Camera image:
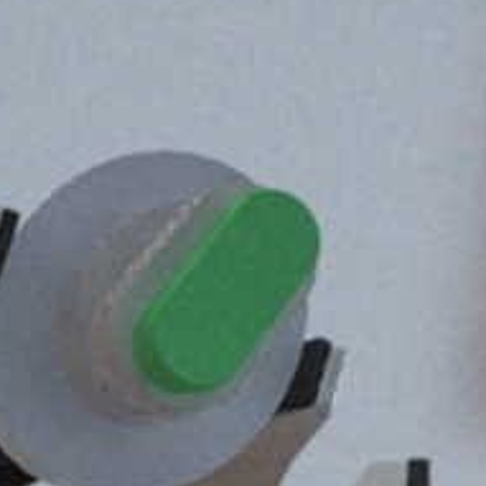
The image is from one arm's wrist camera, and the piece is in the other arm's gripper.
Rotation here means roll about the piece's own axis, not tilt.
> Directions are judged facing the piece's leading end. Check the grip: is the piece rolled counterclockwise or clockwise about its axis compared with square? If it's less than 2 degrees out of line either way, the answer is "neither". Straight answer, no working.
clockwise
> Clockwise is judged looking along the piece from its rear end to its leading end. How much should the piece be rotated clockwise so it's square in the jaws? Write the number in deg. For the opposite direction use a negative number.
20
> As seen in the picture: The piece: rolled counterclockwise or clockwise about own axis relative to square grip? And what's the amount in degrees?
20 degrees clockwise
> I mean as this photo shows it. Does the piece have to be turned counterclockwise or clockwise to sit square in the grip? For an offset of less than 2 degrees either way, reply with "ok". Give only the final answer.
counterclockwise
